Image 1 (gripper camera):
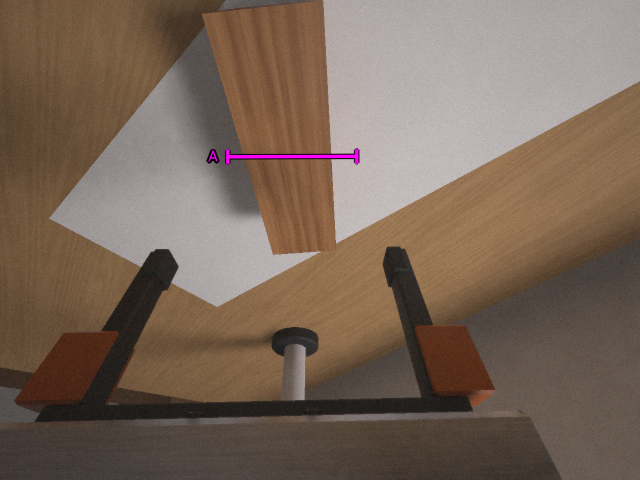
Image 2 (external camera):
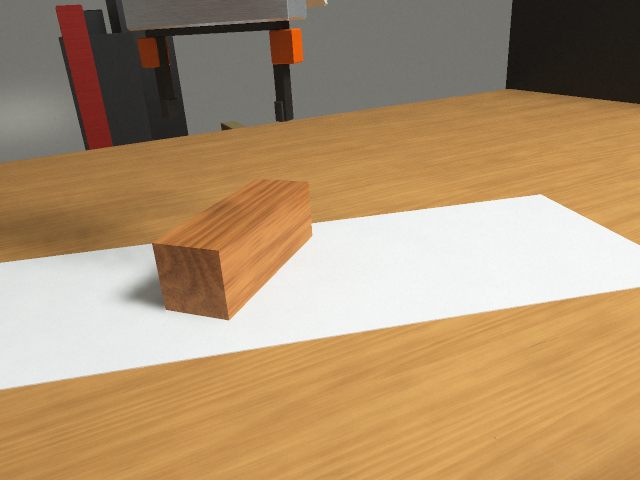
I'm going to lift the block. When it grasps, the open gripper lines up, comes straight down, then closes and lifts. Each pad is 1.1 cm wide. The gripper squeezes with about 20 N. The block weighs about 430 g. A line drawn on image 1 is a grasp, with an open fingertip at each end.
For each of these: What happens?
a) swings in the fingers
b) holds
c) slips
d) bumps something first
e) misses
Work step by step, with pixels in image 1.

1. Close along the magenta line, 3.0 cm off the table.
Open fingertips: (227, 156) and (356, 156)
Way in: clear.
The fingers overlap it by 3.3 cm from their tips.
Width at the pads: 6.3 cm
Once gripped, the pads press on it about 5° from head-on.
Weight: about 430 g
Center of mass: (292, 150), 0.6 cm horizontally from the middle of where it's gripped
The pads can hold that.
Answer: b
